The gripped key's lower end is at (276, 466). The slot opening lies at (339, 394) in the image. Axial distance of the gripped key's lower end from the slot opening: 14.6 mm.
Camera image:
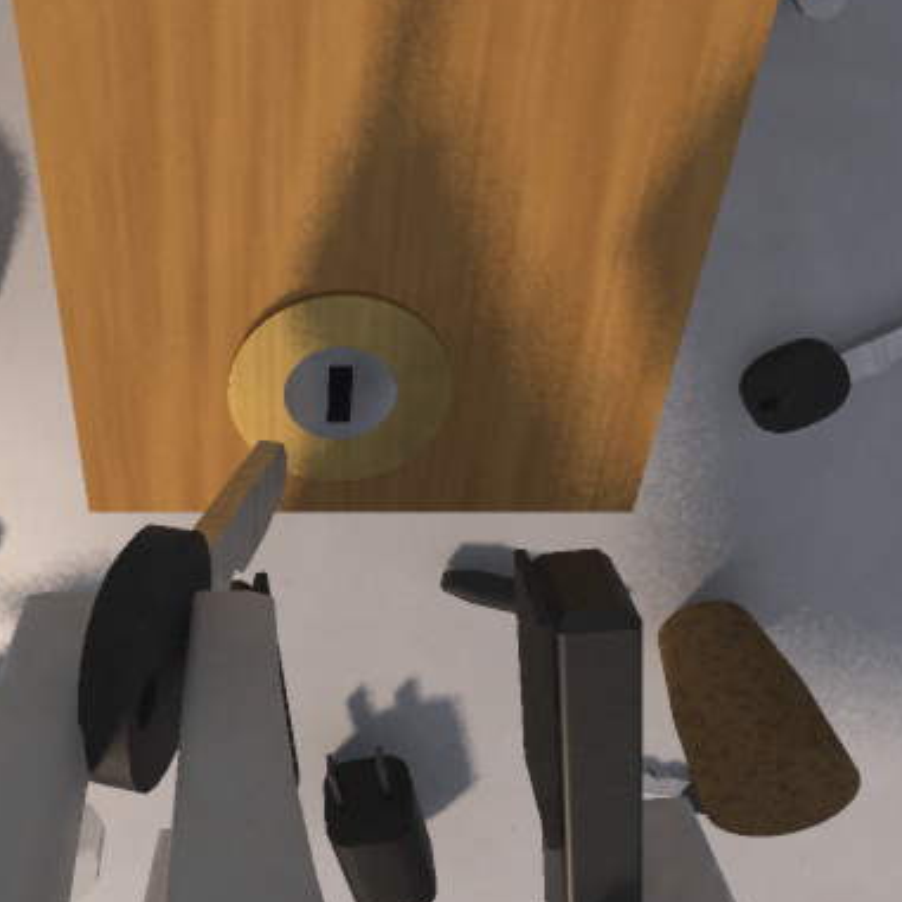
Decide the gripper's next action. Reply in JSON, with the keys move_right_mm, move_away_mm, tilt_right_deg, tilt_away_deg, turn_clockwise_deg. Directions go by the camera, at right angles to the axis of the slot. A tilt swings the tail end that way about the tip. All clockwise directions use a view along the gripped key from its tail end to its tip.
{"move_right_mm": 8.1, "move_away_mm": 0.5, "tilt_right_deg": 13, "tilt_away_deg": 17, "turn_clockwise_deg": 0}
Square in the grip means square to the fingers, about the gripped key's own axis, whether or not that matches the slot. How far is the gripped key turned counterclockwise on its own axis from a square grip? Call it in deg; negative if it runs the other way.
-2
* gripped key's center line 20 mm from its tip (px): (226, 542)
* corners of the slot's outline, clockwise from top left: (329, 365), (353, 365), (350, 422), (326, 422)
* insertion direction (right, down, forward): [0.00, -0.58, 0.82]
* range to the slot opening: 12.4 cm
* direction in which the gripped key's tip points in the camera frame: [0.25, -0.31, 0.92]
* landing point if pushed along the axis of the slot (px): (276, 394)
